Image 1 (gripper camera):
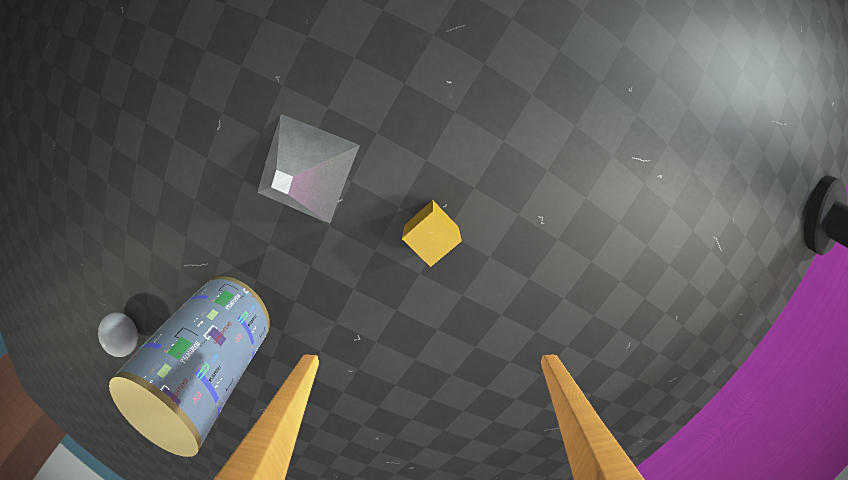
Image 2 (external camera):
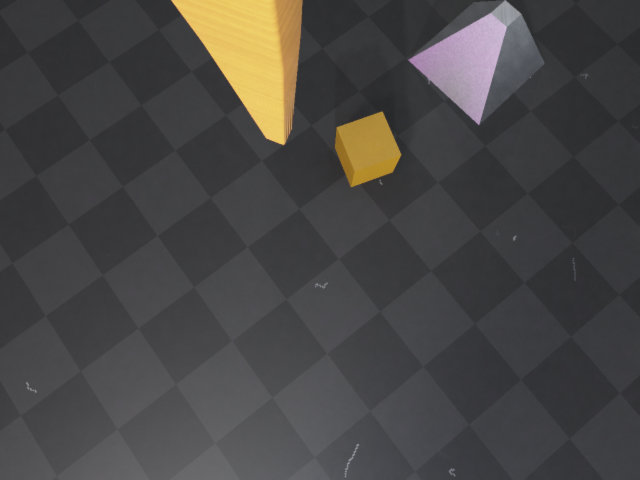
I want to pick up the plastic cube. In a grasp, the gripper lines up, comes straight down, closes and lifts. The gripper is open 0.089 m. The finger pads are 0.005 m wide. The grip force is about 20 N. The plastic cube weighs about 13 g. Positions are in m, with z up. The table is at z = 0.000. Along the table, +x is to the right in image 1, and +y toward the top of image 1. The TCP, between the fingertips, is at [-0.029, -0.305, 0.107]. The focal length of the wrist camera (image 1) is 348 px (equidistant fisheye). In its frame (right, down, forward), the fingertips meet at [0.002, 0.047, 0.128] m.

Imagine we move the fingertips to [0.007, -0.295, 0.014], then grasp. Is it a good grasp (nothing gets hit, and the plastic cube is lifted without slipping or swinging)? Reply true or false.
false

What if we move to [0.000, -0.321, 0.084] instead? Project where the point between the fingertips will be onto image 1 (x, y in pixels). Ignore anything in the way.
[492, 355]

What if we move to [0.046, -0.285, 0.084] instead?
[598, 287]

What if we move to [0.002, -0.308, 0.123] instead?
[516, 394]

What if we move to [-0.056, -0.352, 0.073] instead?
[379, 383]

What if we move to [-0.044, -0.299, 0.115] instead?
[389, 363]

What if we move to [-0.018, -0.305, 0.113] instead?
[460, 373]

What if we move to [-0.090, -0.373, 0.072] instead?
[326, 402]

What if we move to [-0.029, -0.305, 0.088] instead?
[429, 333]
